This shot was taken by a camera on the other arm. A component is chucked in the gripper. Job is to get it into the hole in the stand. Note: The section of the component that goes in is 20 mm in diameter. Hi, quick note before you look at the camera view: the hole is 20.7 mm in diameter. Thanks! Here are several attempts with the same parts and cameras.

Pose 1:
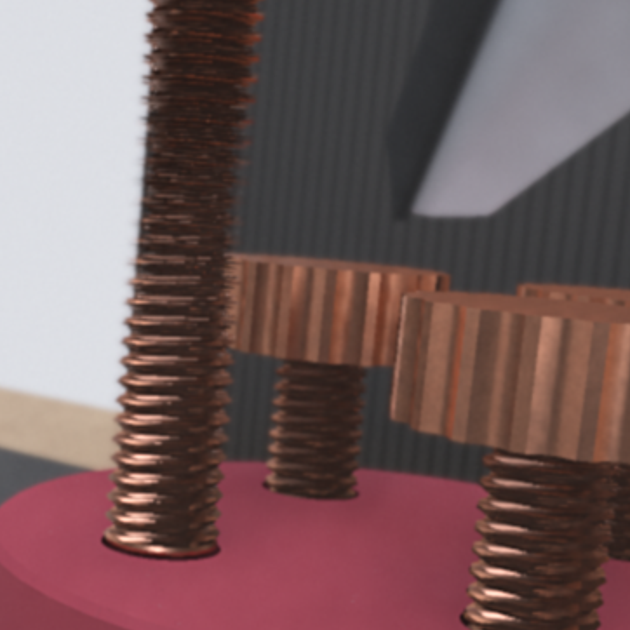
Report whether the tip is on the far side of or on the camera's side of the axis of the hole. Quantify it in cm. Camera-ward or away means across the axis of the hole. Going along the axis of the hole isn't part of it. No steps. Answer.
0.00 cm
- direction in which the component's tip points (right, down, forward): [-0.08, 0.99, 0.15]

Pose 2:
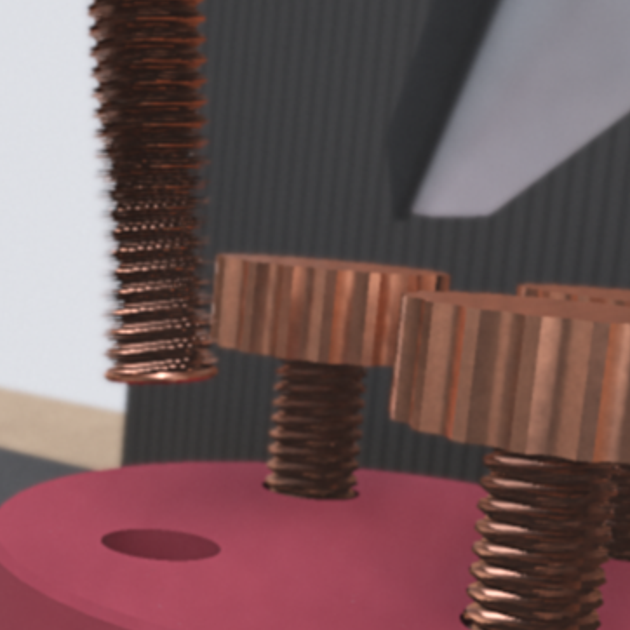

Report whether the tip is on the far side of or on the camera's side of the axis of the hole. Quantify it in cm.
far side, 0.06 cm
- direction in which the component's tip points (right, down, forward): [0.04, 0.99, 0.12]

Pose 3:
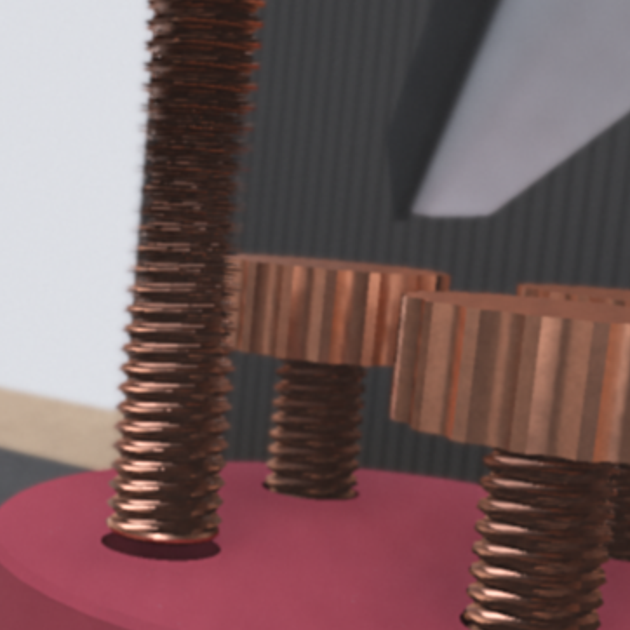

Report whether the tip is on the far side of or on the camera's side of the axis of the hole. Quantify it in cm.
far side, 0.01 cm
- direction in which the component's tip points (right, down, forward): [-0.08, 0.99, 0.15]
